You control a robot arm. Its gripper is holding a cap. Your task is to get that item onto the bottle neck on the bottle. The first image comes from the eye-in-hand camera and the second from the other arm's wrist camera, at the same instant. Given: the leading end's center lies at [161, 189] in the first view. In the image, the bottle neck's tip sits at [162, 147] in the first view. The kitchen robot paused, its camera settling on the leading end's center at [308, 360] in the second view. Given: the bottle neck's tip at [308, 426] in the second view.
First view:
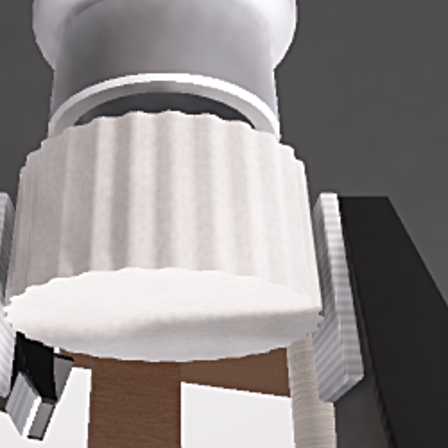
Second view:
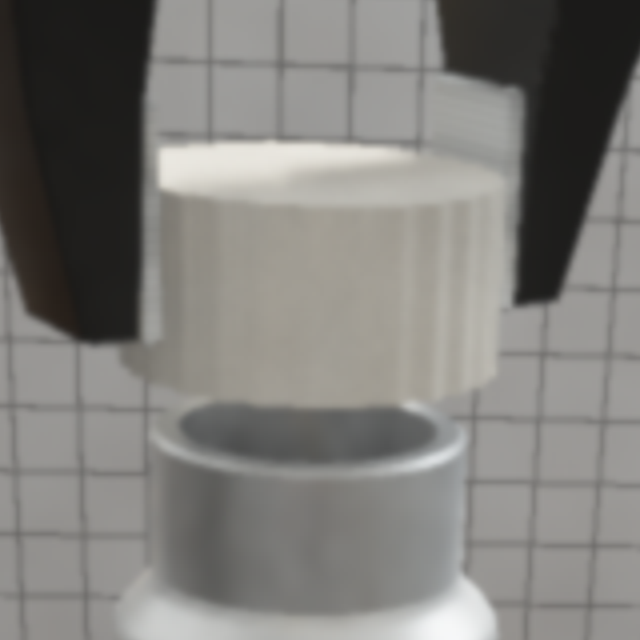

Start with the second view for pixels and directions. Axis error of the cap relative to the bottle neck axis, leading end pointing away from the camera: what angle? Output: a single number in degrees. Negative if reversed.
0
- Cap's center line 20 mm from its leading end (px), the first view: [161, 316]
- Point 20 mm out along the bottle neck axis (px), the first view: [162, 264]
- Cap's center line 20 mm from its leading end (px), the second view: [311, 182]
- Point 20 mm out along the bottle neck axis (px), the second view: [311, 253]
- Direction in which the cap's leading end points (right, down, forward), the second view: [-0.04, 0.89, 0.45]
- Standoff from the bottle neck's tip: 7.8 mm
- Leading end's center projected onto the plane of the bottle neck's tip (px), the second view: [307, 426]
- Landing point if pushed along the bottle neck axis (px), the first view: [161, 147]
